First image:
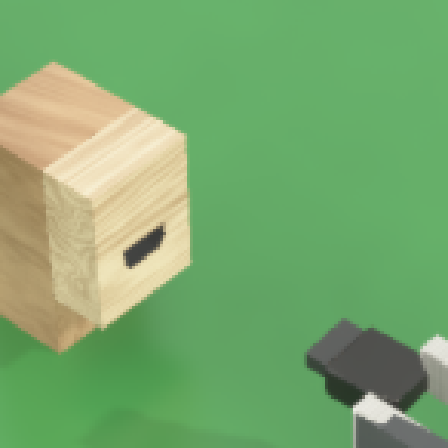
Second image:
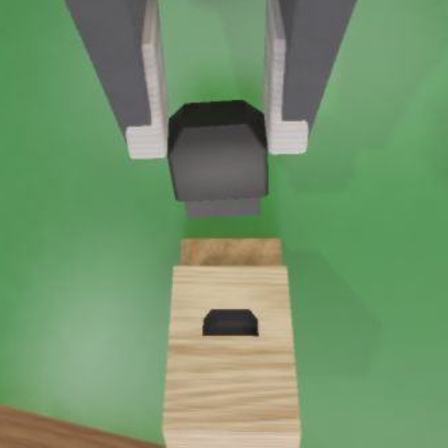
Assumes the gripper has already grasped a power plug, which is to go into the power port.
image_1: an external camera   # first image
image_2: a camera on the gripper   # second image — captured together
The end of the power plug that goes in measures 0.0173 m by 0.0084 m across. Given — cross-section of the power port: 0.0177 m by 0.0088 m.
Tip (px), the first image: [323, 345]
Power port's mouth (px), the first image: [144, 247]
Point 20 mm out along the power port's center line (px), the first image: [193, 277]
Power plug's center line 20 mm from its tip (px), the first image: [380, 378]
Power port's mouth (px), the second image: [230, 322]
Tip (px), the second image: [223, 202]
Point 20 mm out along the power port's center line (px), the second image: [228, 291]
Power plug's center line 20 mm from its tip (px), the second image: [217, 148]
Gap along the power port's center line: 70 mm
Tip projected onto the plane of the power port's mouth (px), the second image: [230, 334]
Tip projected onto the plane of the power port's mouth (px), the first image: [144, 238]
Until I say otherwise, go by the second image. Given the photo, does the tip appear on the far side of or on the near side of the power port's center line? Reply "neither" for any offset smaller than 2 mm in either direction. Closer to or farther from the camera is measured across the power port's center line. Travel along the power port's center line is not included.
Near side
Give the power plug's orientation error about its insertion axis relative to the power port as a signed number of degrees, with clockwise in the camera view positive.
-2°
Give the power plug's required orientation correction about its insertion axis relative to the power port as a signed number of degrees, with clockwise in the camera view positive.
2°
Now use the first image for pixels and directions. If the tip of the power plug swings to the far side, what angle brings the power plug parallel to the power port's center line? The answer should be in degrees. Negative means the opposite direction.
+1
